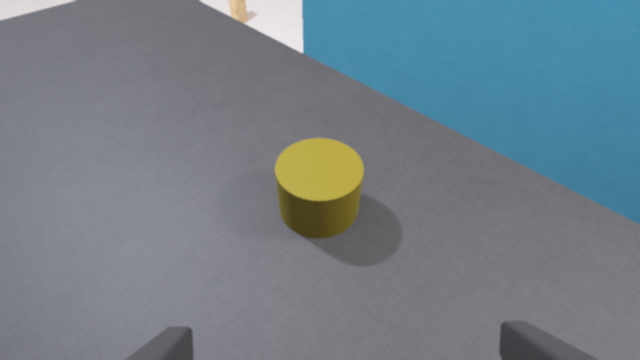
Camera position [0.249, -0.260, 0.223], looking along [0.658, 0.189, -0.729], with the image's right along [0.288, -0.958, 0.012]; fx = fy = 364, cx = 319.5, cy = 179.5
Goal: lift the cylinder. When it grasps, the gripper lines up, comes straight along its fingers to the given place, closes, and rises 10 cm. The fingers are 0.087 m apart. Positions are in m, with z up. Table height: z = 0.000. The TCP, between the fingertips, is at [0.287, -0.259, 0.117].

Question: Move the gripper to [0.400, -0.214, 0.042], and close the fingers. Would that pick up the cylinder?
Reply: No

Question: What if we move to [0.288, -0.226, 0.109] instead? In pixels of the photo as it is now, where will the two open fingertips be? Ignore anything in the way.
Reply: [108, 318] and [383, 314]

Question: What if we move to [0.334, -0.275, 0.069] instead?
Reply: [305, 288] and [495, 286]

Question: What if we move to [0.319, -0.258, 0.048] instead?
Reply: [260, 329] and [442, 325]

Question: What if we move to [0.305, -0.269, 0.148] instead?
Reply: [235, 239] and [585, 235]
